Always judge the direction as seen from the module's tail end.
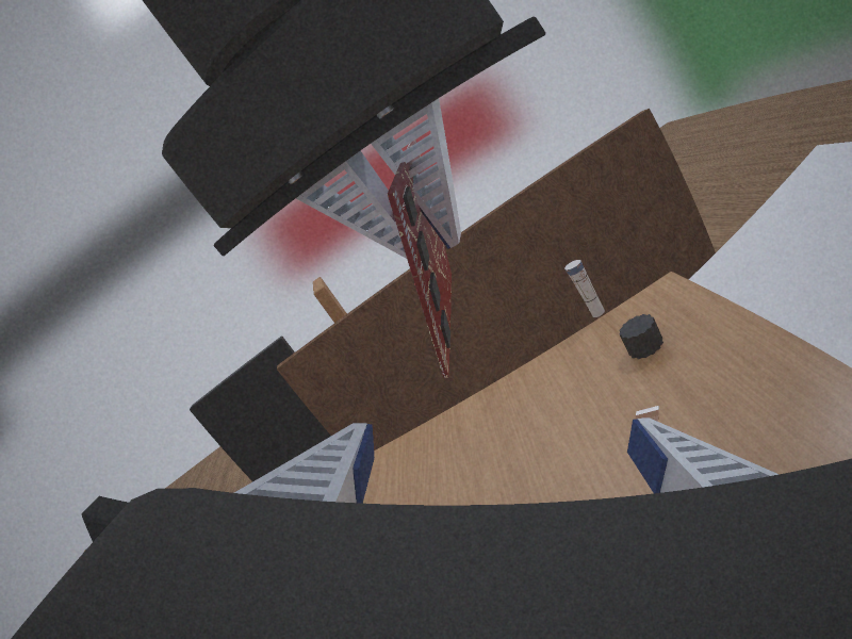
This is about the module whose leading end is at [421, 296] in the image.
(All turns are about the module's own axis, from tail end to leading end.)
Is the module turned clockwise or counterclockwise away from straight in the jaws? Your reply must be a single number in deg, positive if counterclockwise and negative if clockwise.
+20
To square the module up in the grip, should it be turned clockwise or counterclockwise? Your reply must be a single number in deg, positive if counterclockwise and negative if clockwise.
-20
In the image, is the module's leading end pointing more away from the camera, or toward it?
toward
